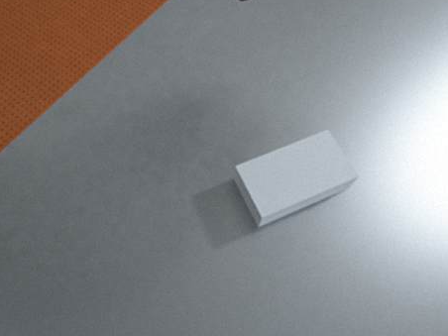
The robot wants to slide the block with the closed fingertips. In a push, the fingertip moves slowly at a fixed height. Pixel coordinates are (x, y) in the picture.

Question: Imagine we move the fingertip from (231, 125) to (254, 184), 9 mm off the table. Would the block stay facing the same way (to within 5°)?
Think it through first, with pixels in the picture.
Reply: In the picture, it goes mostly down.
The center of mass is at (293, 177).
The push's line passes left of the center of mass.
Pushing down, left of the center of mass, turns it counterclockwise.
Answer: No.
